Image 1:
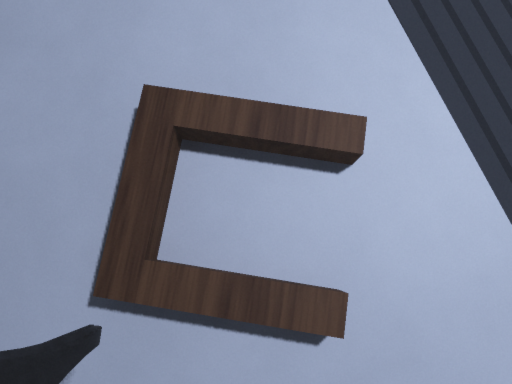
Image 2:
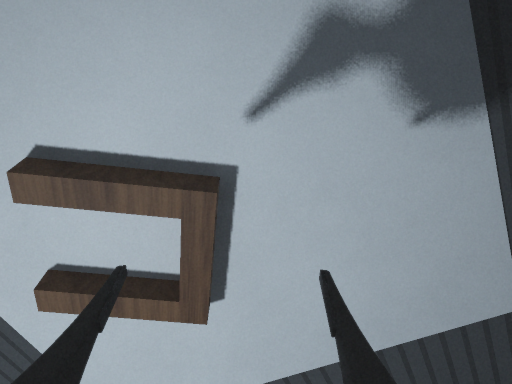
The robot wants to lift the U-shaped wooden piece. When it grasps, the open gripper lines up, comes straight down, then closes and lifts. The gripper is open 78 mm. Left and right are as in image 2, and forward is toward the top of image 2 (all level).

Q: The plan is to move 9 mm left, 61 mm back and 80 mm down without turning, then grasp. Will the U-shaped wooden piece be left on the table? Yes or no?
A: No

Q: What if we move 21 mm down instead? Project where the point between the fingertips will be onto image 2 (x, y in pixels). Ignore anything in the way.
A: (226, 241)

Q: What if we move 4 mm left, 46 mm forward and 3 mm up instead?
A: (205, 173)

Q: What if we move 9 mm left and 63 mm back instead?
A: (210, 371)

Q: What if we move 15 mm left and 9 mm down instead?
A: (190, 257)

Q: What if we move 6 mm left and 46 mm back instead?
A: (215, 348)

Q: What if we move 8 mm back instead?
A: (224, 285)
